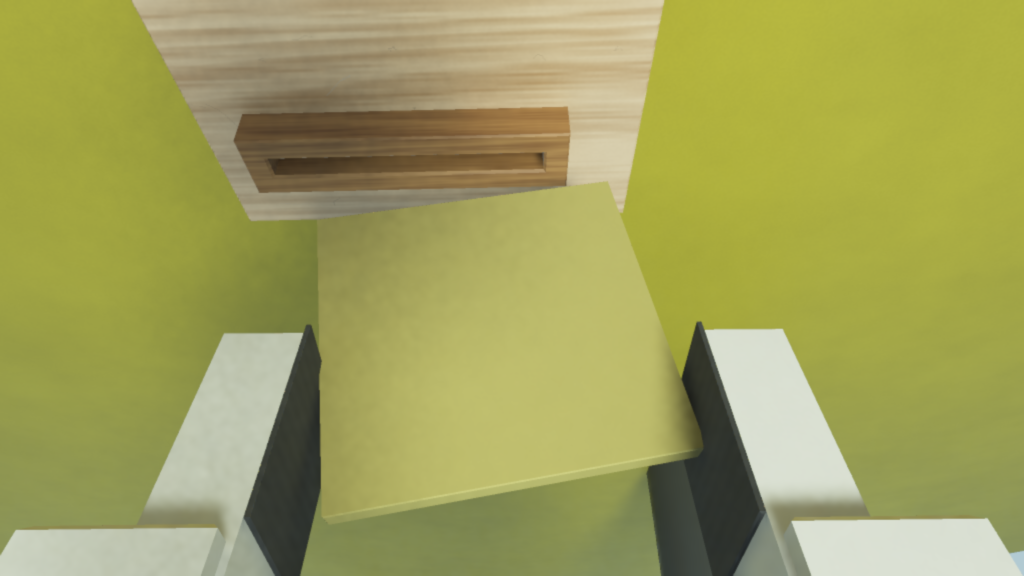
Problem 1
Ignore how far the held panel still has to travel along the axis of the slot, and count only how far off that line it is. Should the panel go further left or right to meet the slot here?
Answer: left
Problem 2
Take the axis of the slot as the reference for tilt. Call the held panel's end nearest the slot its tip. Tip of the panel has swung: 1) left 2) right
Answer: 1
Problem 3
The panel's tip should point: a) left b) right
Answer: b
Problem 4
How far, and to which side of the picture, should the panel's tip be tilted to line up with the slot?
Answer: 9° to the right
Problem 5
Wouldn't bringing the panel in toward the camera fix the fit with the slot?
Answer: No
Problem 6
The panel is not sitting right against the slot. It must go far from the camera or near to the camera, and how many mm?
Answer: Far from the camera, by 4 mm.
